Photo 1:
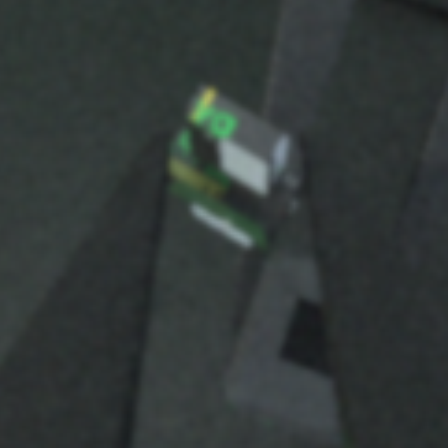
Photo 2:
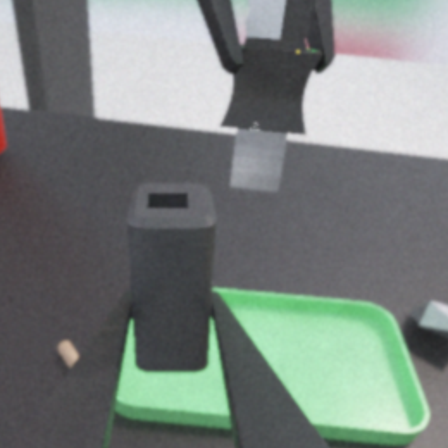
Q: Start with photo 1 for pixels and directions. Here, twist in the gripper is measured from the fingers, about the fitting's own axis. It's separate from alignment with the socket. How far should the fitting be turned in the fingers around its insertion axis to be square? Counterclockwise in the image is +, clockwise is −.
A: 32°
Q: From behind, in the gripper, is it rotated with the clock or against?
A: with
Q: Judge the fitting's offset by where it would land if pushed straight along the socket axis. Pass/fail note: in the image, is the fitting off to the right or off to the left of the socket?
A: Off to the left
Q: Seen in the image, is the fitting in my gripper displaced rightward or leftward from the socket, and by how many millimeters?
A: Leftward, 15 mm
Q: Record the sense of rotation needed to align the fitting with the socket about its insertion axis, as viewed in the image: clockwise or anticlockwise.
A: anticlockwise
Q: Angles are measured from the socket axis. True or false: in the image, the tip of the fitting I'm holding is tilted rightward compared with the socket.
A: True
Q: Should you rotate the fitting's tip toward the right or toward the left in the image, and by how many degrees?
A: Toward the left, 3°
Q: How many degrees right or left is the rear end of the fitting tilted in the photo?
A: 3° left.
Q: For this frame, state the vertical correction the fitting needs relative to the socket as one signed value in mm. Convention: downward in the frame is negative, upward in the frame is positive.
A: -23 mm
